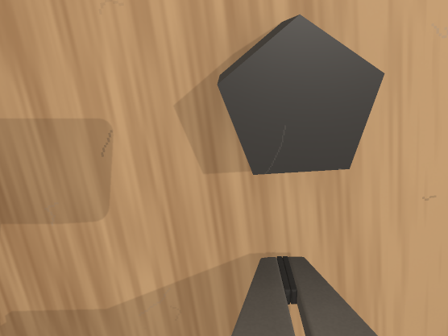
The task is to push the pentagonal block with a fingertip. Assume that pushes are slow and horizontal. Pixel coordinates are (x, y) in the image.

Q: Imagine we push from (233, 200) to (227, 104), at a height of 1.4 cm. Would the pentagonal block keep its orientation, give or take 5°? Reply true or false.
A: false
